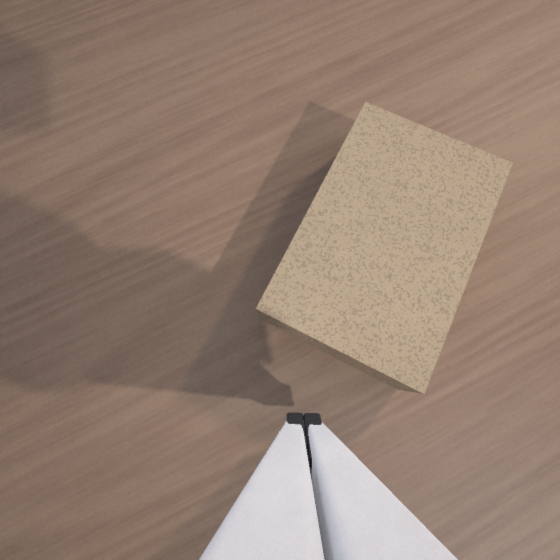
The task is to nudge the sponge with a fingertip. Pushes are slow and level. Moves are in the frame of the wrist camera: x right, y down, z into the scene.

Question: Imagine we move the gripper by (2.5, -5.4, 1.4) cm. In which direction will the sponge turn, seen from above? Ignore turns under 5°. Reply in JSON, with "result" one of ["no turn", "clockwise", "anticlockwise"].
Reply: {"result": "no turn"}

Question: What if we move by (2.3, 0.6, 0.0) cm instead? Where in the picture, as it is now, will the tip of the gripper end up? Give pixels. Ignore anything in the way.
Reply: (361, 436)

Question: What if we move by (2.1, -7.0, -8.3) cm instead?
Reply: (466, 195)
